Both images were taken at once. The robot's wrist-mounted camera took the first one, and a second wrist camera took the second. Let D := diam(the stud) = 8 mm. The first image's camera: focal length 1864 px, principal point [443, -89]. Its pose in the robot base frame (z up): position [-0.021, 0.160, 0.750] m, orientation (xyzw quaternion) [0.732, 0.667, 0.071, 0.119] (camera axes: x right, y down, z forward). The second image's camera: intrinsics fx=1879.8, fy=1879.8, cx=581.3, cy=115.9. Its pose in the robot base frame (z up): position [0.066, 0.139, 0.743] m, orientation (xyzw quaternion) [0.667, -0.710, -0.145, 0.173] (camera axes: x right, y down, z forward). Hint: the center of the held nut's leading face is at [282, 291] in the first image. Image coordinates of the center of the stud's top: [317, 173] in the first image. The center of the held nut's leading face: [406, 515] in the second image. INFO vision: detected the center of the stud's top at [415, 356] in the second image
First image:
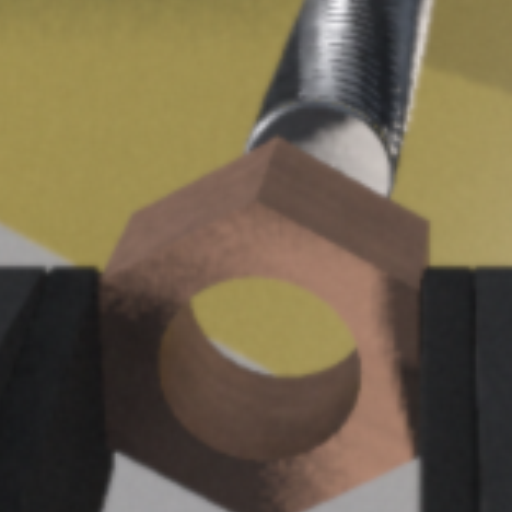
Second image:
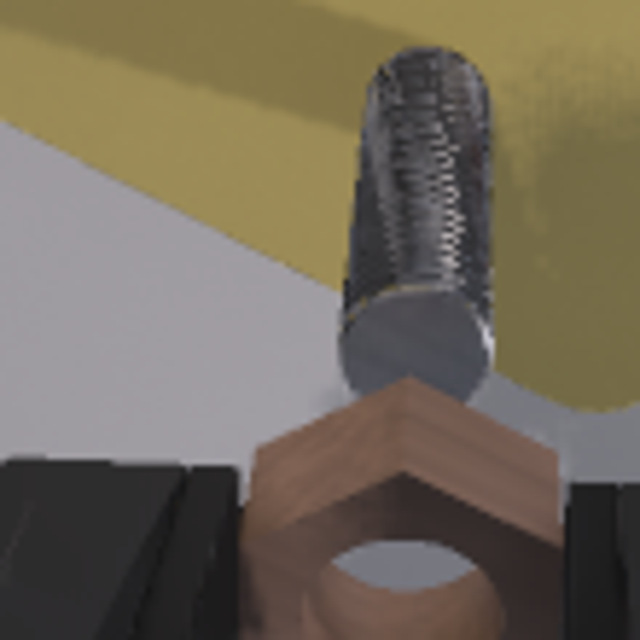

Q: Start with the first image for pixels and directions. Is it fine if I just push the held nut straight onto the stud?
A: Yes. It's lined up and straight, so push it straight on.
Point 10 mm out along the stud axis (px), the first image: [290, 263]
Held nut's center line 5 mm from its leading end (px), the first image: [266, 348]
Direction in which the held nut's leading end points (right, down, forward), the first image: [0.05, -0.27, 0.96]
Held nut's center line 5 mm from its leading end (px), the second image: [402, 592]
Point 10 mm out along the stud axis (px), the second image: [408, 479]
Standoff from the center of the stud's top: 1.26 cm
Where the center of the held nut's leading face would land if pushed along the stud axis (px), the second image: [415, 355]
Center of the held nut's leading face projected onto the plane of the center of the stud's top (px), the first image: [317, 175]
